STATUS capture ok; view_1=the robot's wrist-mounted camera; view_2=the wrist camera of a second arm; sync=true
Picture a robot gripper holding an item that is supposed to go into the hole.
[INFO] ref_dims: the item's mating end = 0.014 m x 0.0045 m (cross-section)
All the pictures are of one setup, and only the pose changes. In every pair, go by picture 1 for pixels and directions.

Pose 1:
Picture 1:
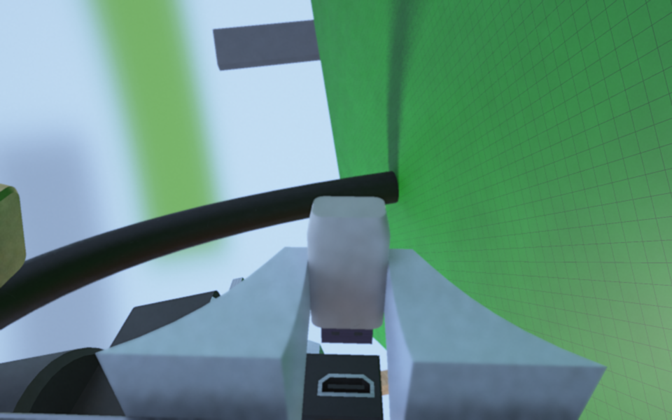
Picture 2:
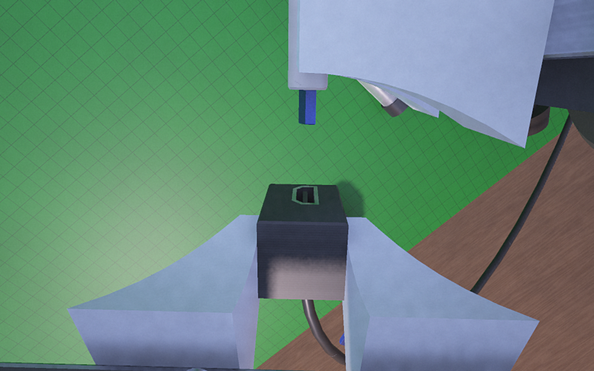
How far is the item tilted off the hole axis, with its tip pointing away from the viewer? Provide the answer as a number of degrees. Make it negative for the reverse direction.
0
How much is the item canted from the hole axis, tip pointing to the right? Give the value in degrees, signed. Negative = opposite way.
0
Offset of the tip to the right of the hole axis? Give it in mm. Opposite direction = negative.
0
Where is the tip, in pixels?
(346, 337)
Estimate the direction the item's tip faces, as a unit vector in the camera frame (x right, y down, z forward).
[0.00, 0.84, 0.54]
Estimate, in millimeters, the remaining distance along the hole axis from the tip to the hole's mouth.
22 mm

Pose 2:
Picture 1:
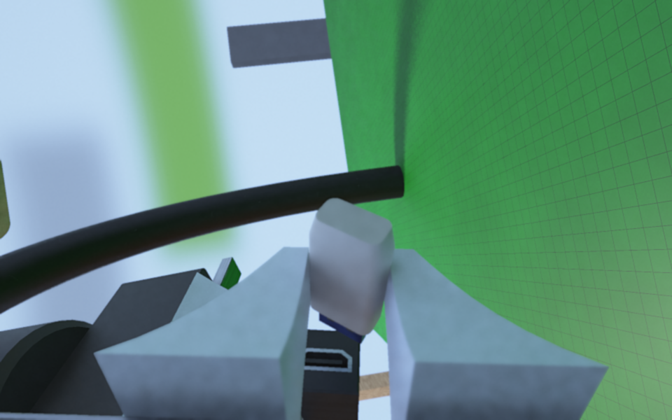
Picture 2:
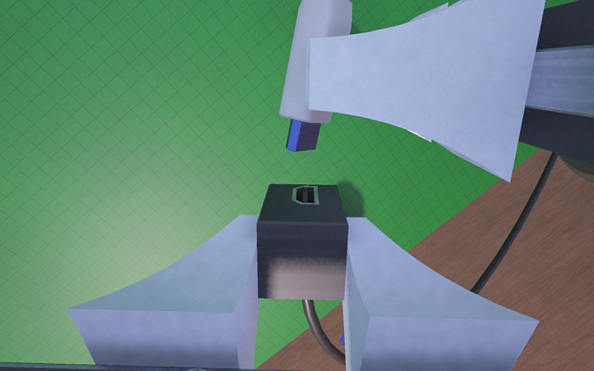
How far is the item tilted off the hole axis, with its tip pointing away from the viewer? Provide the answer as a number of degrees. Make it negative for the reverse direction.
11
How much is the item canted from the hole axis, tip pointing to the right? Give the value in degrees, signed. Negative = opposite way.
-2
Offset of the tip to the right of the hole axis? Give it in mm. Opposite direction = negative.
6
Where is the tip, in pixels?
(343, 326)
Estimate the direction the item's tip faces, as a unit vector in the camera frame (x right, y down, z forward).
[-0.04, 0.72, 0.69]
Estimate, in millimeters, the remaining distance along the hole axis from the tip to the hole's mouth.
13 mm

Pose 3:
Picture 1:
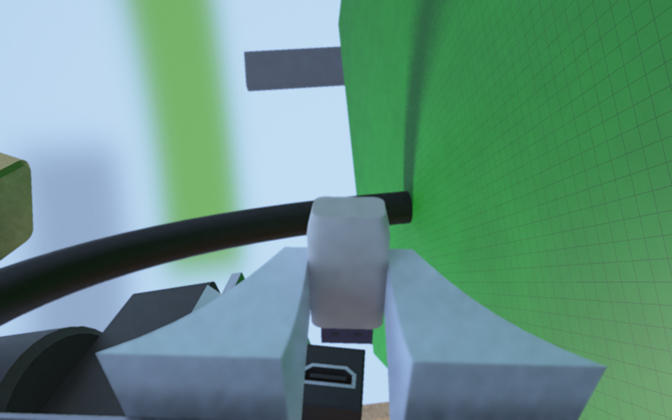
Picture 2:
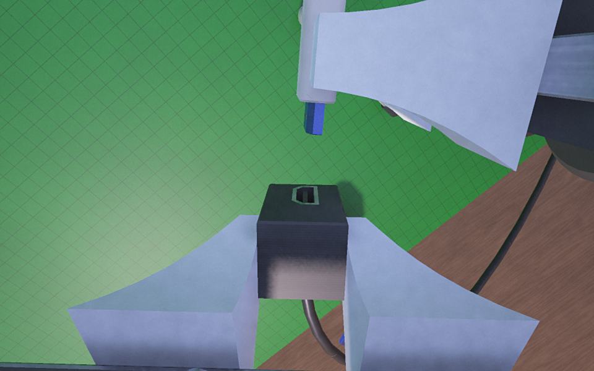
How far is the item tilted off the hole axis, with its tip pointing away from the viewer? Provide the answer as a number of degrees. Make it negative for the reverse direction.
3
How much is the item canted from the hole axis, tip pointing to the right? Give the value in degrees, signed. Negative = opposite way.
1
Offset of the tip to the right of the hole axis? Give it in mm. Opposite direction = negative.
5
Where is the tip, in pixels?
(346, 337)
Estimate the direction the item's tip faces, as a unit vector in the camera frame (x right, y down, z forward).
[0.00, 0.84, 0.54]
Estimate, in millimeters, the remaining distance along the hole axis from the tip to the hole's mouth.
18 mm
